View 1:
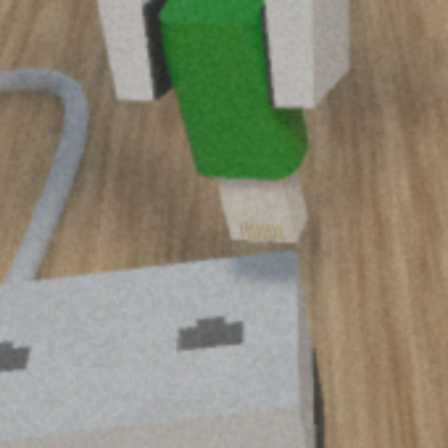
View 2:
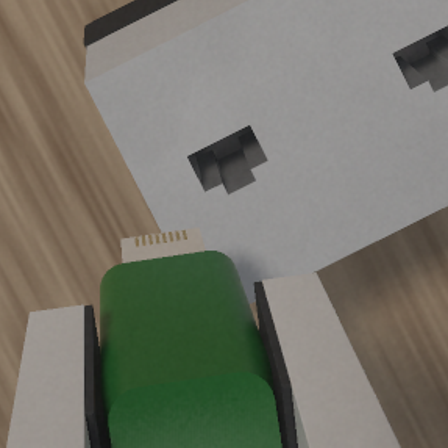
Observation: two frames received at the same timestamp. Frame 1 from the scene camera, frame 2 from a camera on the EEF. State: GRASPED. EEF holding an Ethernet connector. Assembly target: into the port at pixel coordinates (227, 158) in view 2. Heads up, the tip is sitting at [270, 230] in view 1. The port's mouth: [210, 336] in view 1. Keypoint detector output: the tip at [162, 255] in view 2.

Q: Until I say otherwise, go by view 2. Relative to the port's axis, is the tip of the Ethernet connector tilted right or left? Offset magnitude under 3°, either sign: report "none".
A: none

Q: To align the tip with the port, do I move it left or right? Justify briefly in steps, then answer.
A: Tip at [162, 255], port at [227, 158]
Gap along the axis ≈ 20.6 mm
Pushed straight in, it lands at [155, 195]
Its miss has a component of 78.6 px left
Scale that way ≈ 5.94 px/mm
Offset = 78.6 / 5.94 = 13.2 mm
Answer: right

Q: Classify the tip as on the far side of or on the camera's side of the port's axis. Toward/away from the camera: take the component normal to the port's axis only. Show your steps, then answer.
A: View 2: tip at [162, 255], port at [227, 158]
View 1: tip at [270, 230], port at [210, 336]
Let g be the gap along the axis, d the offset away from view 2's camera, and s the offset to the right in view 2
s ≈ -13.2 mm
In view 2 it looks 9.8 mm out along the axis: 0.38 g + 0.92 d + 0.09 s = 9.8
In view 1 it looks 15.5 mm out along the axis: 0.81 g + 0.54 d + 0.23 s = 15.5
Solving: g = 20.6 mm, d = 3.4 mm
Answer: far side

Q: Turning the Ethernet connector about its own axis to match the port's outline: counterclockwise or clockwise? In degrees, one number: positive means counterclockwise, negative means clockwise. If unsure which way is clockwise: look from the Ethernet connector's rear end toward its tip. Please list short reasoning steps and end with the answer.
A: Across its tip, its midline runs from [123, 260] to [202, 249]
Matched to the port, that would run from [127, 273] to [198, 236]
So it's rolled about 19° clockwise
Answer: 19

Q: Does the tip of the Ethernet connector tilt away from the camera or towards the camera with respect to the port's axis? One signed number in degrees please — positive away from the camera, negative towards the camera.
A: 5

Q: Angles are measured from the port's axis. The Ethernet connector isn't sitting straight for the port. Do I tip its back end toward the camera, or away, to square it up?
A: Away
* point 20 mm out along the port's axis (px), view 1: [191, 242]
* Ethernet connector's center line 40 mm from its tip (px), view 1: [221, 28]
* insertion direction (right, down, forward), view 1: [0.12, 0.83, 0.55]
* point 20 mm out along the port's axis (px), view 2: [245, 211]
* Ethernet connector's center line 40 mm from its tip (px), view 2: [190, 411]
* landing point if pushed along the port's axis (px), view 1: [286, 326]

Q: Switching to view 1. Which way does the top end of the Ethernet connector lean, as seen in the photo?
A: Left

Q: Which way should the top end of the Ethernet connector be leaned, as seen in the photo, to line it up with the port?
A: Right
